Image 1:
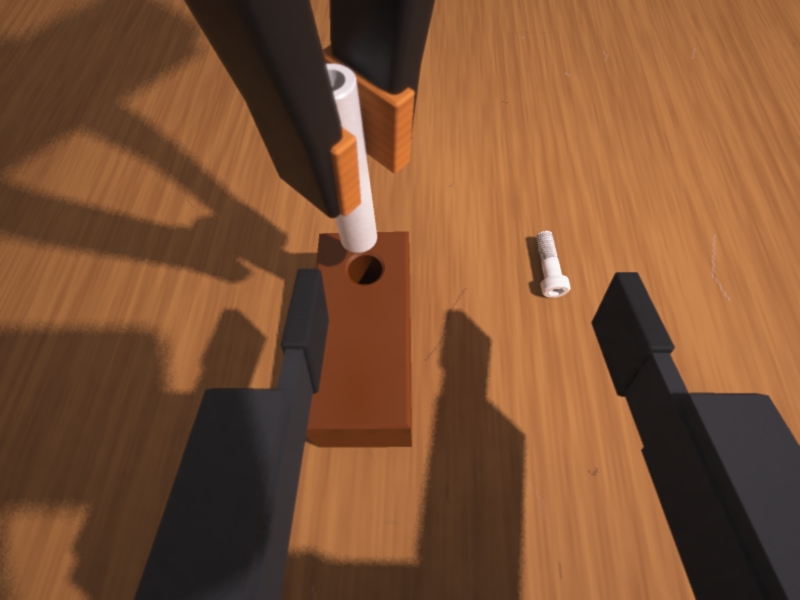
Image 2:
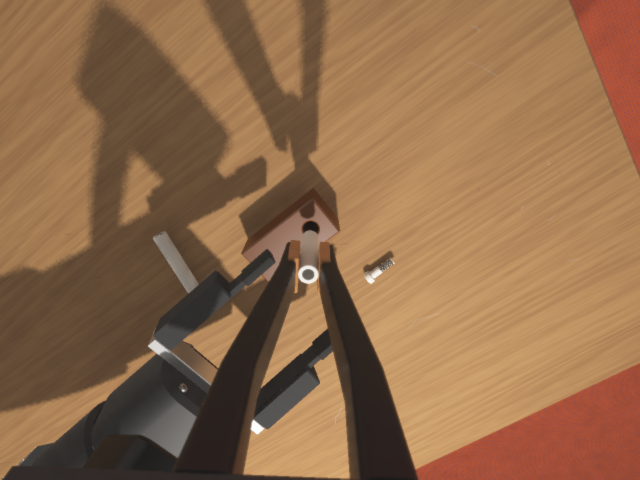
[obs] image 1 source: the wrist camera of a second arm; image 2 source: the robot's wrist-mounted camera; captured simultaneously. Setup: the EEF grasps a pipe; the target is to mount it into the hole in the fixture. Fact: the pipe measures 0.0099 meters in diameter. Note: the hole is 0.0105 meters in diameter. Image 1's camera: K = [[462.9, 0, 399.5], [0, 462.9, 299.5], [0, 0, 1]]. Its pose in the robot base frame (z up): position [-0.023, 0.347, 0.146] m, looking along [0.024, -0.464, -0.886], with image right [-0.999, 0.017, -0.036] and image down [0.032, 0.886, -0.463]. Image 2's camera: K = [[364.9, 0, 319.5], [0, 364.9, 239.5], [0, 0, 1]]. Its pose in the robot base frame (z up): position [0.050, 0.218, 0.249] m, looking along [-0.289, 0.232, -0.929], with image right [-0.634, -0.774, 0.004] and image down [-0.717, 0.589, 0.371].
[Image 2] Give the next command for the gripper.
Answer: It's lined up and straight, so guide it straight in.
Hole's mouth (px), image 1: (364, 268)
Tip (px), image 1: (358, 237)
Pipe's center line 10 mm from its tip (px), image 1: (354, 214)
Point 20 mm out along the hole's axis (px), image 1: (357, 228)
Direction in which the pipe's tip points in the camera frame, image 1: [0.03, 0.46, 0.89]
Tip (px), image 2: (310, 238)
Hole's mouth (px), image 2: (310, 229)
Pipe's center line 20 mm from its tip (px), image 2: (309, 251)
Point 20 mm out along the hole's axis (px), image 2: (310, 240)
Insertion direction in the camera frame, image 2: [0.00, -0.37, 0.93]
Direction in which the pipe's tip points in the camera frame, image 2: [-0.01, -0.37, 0.93]
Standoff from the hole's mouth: 15.9 mm
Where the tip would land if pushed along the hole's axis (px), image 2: (310, 229)
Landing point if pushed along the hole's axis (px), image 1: (364, 268)
